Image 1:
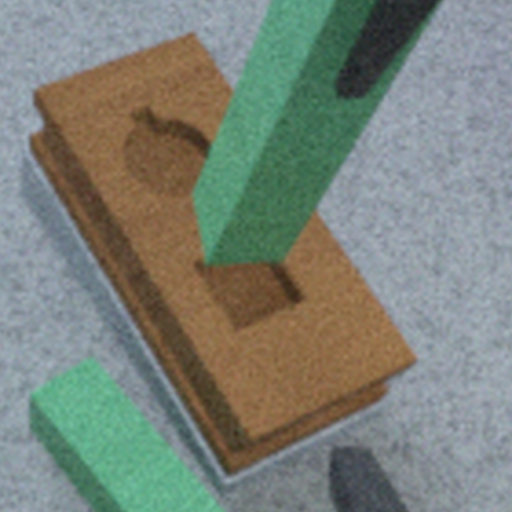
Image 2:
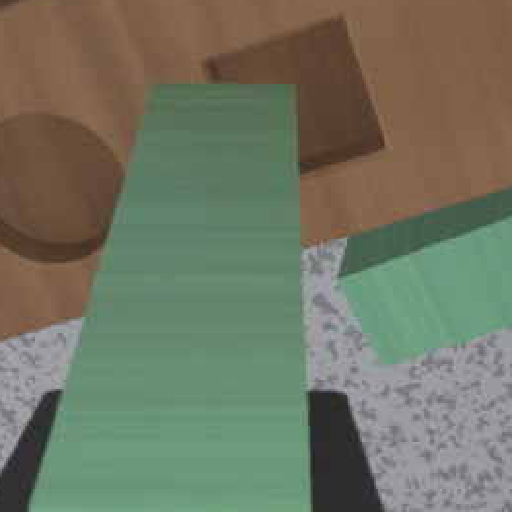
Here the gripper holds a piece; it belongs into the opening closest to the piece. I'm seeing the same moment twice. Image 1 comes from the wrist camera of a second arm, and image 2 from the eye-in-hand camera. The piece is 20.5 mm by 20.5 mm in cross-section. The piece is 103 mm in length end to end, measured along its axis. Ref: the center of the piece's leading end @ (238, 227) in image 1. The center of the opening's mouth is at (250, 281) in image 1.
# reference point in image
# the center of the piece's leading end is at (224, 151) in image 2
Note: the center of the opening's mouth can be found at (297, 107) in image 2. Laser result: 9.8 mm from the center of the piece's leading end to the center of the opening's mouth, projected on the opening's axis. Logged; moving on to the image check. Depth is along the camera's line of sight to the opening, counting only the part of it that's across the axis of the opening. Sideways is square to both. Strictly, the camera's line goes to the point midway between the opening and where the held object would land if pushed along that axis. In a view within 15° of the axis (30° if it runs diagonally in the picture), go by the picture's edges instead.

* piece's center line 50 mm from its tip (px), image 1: (296, 110)
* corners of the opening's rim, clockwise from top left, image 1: (194, 263), (263, 233), (306, 298), (236, 330)
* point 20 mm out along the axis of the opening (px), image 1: (269, 240)
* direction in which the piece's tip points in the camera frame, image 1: [-0.14, 0.36, 0.92]
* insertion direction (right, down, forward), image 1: [-0.12, 0.39, 0.91]
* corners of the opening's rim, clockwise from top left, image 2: (206, 64), (343, 18), (386, 149), (255, 191)
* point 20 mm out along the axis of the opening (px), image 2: (293, 156)
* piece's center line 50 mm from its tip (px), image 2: (208, 305)
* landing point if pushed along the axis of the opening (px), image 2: (229, 127)
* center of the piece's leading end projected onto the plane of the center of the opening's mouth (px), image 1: (229, 247)
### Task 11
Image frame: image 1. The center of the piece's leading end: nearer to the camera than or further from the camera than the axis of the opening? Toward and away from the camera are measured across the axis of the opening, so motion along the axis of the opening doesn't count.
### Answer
further
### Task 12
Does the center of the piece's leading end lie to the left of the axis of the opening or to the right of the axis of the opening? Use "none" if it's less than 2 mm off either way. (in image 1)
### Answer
left
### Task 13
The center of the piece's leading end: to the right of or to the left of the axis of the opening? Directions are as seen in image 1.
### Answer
left
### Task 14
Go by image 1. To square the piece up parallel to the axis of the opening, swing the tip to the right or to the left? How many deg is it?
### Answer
right, 2 degrees
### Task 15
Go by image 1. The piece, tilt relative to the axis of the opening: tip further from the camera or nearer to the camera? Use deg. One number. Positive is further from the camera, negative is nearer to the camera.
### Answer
1
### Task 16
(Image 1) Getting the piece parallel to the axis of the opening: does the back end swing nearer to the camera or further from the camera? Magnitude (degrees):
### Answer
further, 1 degree
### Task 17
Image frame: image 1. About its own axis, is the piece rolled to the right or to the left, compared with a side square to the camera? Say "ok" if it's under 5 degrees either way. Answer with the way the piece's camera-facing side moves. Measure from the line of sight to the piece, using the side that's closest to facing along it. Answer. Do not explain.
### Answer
right
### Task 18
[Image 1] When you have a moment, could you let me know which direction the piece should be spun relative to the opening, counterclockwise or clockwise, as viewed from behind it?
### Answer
Counterclockwise
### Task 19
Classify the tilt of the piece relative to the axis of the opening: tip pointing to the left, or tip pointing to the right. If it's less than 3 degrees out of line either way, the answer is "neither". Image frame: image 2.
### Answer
neither
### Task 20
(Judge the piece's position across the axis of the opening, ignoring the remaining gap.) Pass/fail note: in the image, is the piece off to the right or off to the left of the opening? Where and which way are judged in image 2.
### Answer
Off to the left
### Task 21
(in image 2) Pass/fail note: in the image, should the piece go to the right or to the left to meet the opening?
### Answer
To the right
